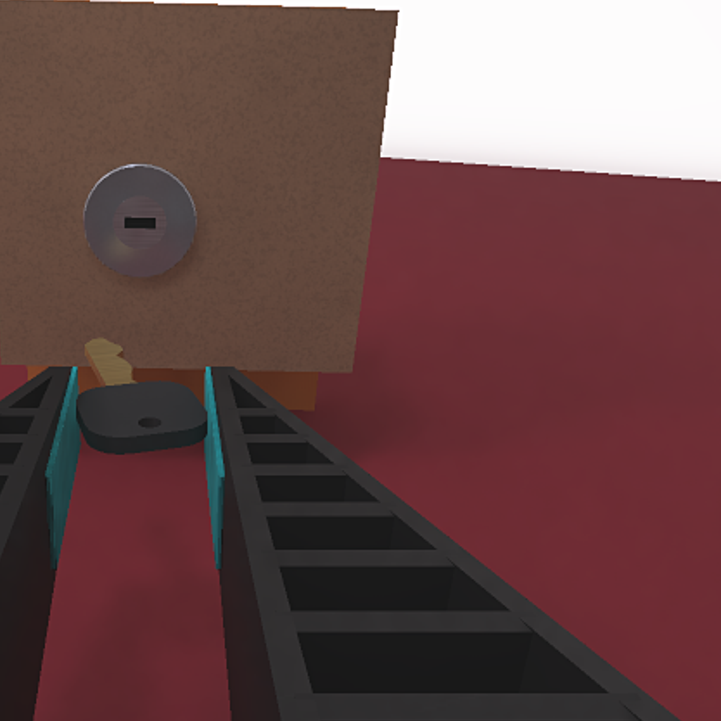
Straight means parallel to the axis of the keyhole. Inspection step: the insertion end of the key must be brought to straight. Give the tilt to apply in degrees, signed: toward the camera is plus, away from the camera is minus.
3.1°
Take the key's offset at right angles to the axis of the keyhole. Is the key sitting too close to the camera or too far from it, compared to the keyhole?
Too far
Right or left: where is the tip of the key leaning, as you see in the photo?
left
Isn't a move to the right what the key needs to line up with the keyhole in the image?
Yes
